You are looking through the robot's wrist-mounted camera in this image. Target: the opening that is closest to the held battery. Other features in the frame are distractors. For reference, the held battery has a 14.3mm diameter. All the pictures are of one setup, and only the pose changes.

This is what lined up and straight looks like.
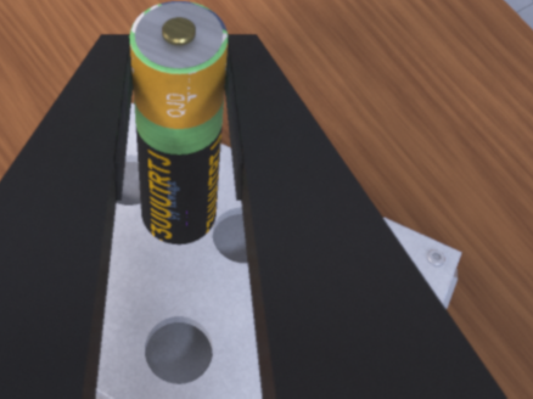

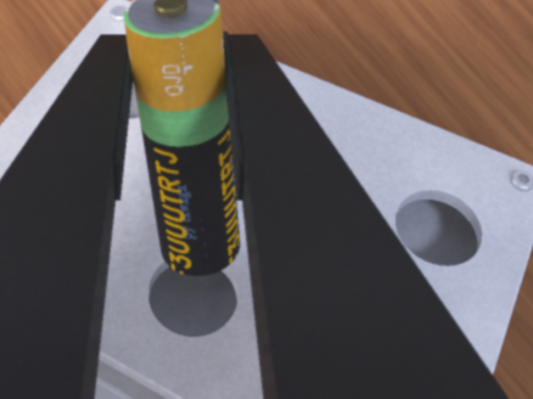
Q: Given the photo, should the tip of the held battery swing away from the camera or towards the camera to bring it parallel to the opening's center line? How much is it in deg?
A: 14 degrees away

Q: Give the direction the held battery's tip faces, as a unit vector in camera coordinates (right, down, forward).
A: [0.10, 0.83, 0.54]

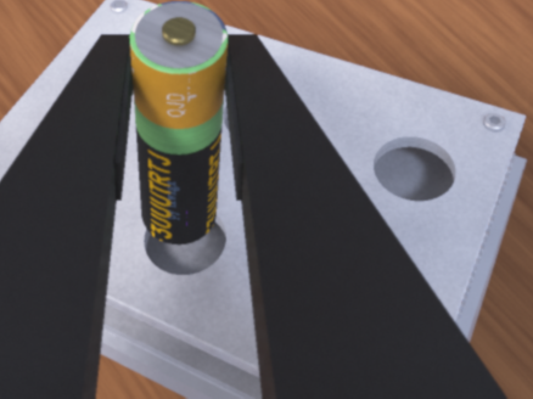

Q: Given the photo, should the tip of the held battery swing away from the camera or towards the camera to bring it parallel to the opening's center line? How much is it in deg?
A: 5 degrees towards

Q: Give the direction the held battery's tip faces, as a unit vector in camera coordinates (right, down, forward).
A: [0.00, 0.67, 0.74]

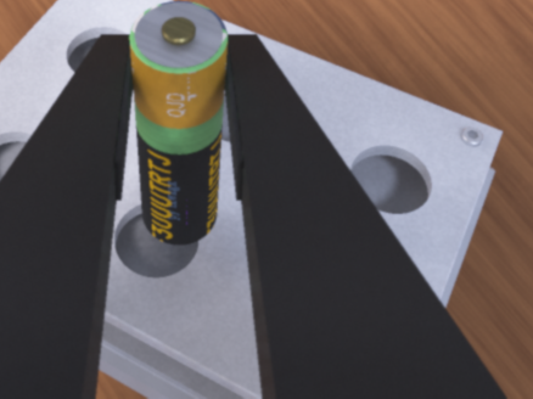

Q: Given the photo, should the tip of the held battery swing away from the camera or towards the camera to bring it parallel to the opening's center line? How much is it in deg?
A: 0 degrees

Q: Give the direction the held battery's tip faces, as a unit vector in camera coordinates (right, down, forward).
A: [0.00, 0.67, 0.74]

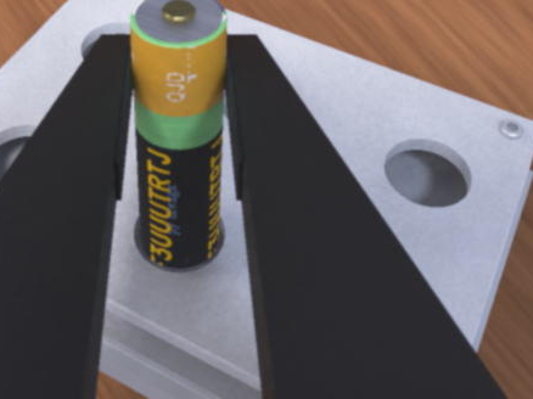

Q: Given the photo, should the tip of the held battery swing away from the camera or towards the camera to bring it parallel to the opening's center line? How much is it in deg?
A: 6 degrees away

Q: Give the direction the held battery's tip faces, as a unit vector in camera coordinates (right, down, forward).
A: [0.00, 0.79, 0.61]

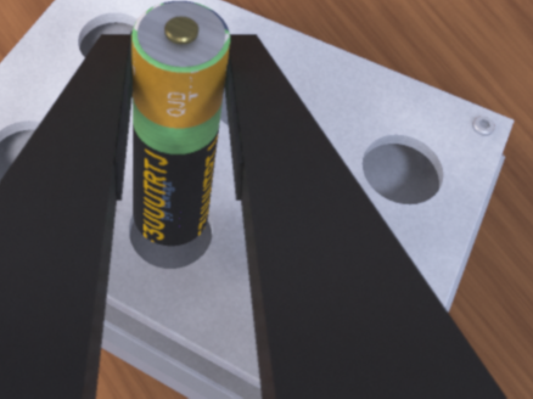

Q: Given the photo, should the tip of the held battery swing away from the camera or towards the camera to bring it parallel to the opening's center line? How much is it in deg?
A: 3 degrees away

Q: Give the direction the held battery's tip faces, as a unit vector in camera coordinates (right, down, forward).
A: [-0.04, 0.68, 0.73]

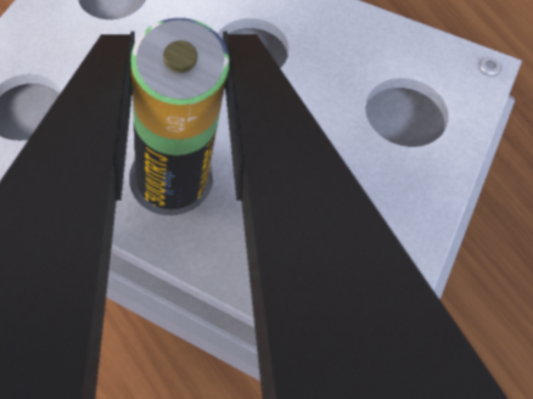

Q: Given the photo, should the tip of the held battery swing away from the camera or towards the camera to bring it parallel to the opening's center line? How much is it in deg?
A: 9 degrees towards

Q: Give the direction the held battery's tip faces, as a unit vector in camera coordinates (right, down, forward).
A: [-0.03, 0.48, 0.88]

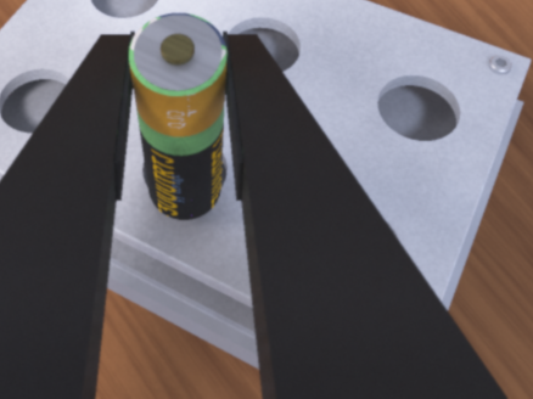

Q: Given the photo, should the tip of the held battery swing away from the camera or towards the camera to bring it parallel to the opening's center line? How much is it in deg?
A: 8 degrees towards

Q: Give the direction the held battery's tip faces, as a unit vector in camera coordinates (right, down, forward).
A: [0.03, 0.54, 0.84]
